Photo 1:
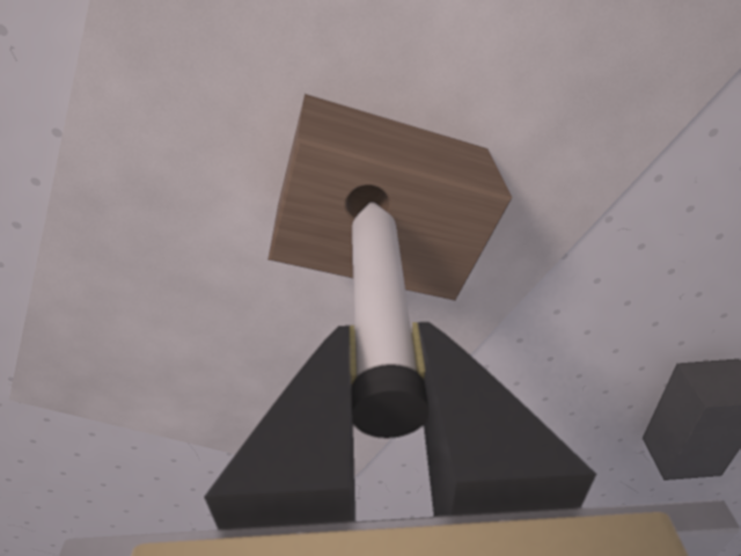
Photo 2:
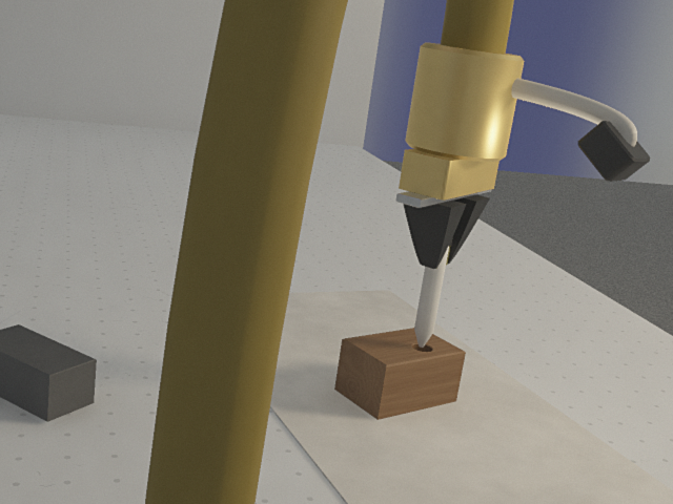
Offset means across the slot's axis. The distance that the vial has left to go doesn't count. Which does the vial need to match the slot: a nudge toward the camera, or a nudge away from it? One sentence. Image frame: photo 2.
It needs a nudge away from the camera.
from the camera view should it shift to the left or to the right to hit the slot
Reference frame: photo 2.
to the right
